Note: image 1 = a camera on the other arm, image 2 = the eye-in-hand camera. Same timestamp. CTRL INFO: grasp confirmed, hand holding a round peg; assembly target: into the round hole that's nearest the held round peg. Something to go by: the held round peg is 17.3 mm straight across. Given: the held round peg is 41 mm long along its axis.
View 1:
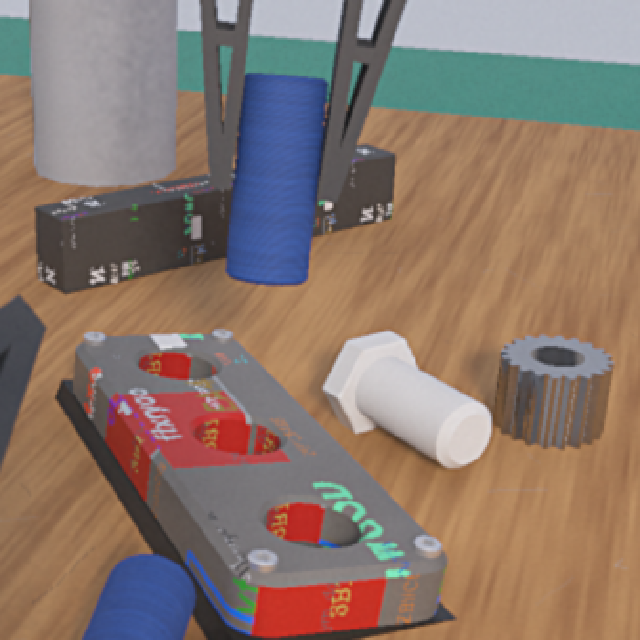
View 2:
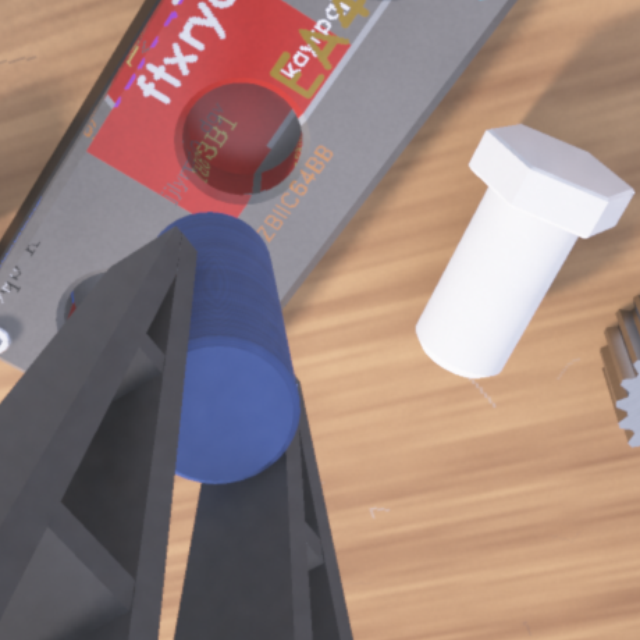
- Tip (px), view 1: (266, 278)
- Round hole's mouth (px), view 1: (237, 432)
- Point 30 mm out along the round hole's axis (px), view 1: (255, 306)
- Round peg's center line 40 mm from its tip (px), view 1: (285, 81)
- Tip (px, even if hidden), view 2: (208, 269)
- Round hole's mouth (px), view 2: (241, 142)
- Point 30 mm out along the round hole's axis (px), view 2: (232, 221)
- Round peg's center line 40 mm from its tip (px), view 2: (217, 410)
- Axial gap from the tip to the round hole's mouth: 37.7 mm
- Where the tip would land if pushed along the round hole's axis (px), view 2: (225, 163)
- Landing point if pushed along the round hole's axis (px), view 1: (243, 441)

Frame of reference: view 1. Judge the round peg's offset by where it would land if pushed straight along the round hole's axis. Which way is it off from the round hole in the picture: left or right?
Right

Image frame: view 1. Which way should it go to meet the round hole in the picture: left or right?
Left

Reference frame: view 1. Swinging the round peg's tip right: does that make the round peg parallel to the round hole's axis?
No

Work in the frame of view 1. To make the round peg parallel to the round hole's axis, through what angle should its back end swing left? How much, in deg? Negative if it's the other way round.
-2.5

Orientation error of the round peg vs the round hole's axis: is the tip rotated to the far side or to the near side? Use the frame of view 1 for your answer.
Near side

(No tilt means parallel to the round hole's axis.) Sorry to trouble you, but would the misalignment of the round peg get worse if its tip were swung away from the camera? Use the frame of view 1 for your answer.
No

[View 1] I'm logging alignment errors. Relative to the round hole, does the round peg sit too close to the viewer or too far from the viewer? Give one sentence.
It sits too close to the viewer.

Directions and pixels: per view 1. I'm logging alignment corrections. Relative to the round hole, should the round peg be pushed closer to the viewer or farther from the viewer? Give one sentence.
It should be pushed farther from the viewer.

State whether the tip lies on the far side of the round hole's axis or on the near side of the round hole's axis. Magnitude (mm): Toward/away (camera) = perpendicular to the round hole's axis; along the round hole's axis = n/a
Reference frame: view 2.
Far side, 4.0 mm

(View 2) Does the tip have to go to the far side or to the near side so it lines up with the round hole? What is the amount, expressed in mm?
Near side, 4.0 mm
